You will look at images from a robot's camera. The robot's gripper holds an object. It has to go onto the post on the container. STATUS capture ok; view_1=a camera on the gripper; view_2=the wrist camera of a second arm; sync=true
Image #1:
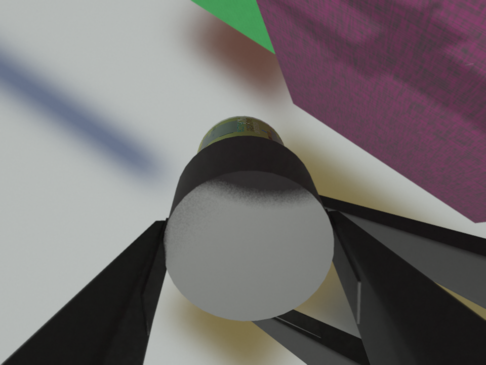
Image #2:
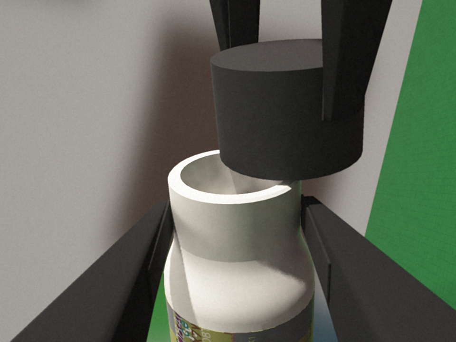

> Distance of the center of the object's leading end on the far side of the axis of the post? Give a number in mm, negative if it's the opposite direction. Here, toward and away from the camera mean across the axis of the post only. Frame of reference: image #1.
-20
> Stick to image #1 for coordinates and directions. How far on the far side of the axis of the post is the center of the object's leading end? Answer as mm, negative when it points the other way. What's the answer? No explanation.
-20
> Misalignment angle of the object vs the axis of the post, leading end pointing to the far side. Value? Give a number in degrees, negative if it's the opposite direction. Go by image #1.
-3
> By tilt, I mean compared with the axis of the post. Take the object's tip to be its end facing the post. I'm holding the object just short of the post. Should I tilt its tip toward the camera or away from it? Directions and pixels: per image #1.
Away from the camera.
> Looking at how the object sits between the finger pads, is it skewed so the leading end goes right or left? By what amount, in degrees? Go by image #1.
1° left
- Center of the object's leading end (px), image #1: [245, 202]
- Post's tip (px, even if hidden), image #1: [245, 256]
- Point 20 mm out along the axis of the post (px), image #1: [247, 287]
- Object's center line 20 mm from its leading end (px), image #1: [247, 232]
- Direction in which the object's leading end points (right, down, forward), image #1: [-0.03, -0.37, 0.93]
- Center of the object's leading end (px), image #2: [289, 149]
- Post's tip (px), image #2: [234, 170]
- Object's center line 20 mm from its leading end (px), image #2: [287, 87]
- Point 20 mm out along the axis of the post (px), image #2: [231, 105]
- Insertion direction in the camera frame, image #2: [0.05, 0.92, 0.39]
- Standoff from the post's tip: 2 mm
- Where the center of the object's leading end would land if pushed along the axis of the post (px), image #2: [289, 156]
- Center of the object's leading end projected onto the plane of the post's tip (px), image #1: [245, 199]
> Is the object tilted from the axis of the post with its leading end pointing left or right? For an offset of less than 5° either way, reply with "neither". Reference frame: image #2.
neither
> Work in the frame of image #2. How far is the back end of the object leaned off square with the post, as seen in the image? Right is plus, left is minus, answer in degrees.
-2°
